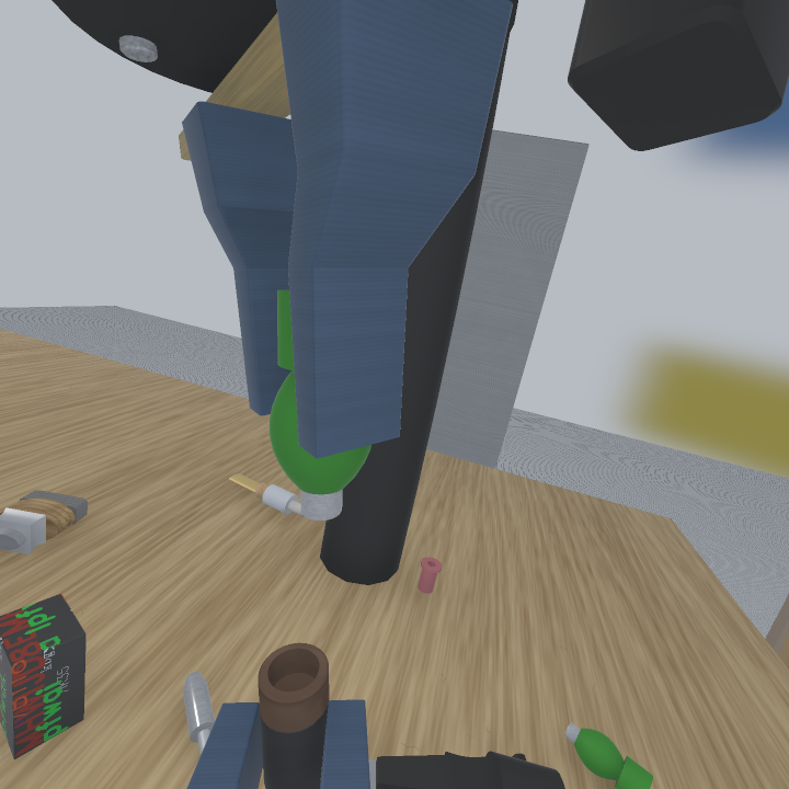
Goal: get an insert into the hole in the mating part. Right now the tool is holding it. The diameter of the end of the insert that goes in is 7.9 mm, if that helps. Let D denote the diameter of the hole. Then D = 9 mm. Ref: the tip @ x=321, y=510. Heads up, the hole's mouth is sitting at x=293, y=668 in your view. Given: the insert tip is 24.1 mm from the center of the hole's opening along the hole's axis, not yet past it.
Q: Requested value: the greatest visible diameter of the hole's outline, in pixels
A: 53 px
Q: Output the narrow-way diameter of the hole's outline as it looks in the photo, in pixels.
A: 41 px
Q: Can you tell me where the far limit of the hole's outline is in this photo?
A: x=294, y=648
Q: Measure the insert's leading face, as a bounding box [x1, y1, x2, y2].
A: [300, 500, 341, 521]
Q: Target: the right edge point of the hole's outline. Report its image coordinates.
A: x=319, y=665
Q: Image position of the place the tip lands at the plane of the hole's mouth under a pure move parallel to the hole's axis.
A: x=322, y=615
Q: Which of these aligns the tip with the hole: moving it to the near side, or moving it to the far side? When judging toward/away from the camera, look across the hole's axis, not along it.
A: near side
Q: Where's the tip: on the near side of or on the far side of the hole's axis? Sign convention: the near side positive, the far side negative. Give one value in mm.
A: -12.0
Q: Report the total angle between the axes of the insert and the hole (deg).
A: 2°
